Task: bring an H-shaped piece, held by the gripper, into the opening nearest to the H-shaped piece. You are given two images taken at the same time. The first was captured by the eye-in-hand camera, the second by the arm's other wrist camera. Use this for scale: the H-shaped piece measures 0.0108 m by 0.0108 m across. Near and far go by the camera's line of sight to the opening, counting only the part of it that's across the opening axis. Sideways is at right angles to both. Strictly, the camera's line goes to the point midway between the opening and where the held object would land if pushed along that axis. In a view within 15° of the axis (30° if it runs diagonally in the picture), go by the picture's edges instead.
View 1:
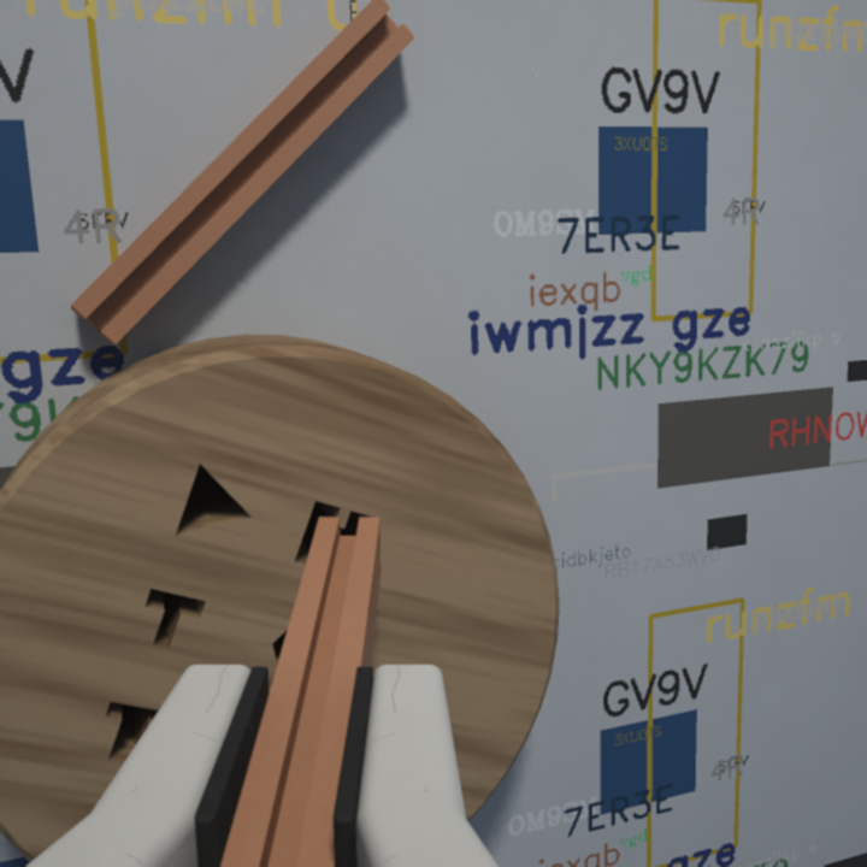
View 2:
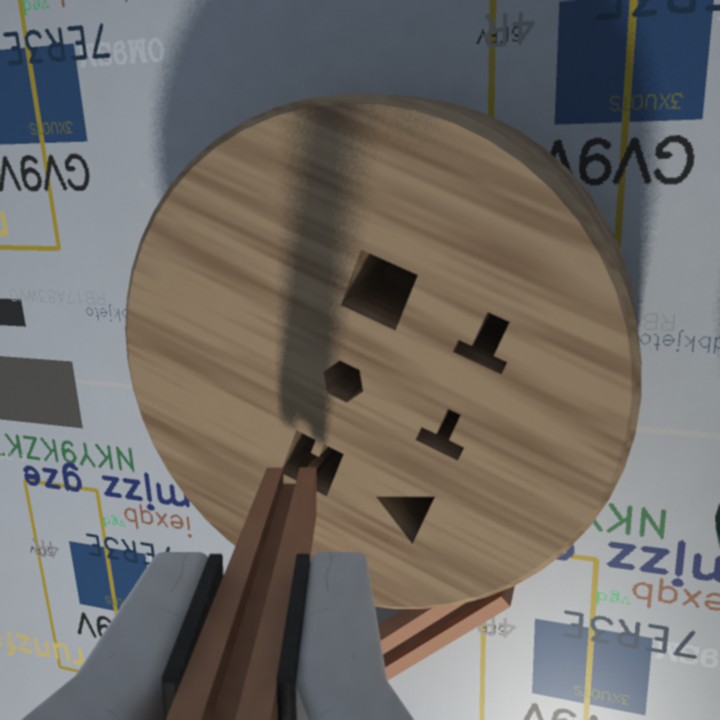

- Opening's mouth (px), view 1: (335, 539)
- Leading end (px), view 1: (350, 543)
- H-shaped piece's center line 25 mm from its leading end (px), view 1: (336, 616)
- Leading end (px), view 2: (292, 490)
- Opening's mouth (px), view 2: (311, 463)
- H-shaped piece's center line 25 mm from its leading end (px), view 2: (280, 535)
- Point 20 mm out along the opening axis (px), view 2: (275, 504)
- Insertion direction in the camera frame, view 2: [0.31, -0.29, 0.90]
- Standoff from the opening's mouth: 0.010 m
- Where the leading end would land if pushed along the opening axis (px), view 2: (308, 471)
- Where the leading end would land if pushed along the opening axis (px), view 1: (338, 528)
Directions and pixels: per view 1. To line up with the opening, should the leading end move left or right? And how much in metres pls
Left, 0.001 m
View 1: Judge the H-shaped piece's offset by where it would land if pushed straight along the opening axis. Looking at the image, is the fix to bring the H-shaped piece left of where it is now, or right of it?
The fix is to bring it left.
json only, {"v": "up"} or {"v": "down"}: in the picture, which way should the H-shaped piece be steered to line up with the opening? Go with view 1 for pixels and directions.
{"v": "down"}
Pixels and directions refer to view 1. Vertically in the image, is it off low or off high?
High
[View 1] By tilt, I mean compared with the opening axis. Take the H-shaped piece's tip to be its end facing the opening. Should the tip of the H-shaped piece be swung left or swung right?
It should be swung left.
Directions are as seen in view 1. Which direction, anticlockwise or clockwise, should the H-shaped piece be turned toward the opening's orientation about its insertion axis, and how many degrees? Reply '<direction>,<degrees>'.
clockwise,22
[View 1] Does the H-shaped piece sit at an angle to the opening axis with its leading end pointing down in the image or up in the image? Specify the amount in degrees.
Up, 9°
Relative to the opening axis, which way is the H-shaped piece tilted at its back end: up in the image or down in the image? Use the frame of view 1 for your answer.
Down
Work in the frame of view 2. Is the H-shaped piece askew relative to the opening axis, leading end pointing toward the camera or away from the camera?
Away
